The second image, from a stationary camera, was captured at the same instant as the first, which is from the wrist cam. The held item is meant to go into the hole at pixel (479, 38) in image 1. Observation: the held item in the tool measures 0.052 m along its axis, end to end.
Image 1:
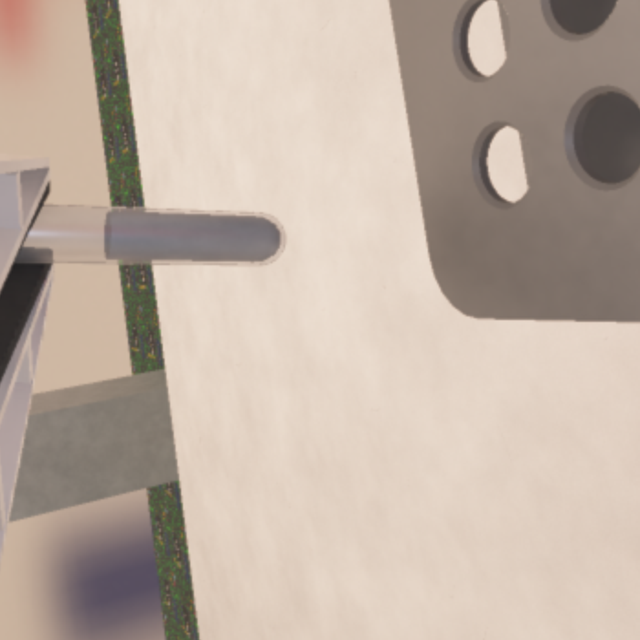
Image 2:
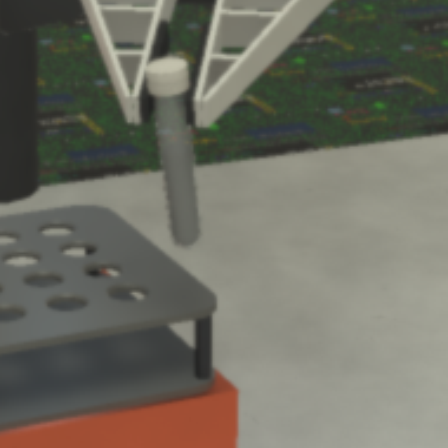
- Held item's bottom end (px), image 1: (284, 239)
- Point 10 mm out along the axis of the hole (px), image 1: (421, 39)
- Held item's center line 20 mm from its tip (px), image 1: (165, 236)
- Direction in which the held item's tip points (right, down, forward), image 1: [0.95, 0.03, 0.32]
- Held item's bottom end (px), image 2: (187, 247)
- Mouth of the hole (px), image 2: (66, 302)
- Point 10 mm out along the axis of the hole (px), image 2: (66, 269)
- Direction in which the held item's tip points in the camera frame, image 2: [0.15, 0.87, 0.47]
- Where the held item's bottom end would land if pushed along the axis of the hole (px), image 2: (186, 324)
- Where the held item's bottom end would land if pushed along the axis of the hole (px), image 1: (400, 224)
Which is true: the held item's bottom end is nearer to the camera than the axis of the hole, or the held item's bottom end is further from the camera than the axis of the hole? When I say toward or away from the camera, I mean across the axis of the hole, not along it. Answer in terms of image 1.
Further
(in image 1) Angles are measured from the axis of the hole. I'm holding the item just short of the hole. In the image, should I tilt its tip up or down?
Up
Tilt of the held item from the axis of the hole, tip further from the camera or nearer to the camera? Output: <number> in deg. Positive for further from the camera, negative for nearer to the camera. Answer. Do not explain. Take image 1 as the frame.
-4
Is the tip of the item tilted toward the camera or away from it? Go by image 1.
toward
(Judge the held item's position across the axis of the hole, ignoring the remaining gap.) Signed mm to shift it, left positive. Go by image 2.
33.3 mm
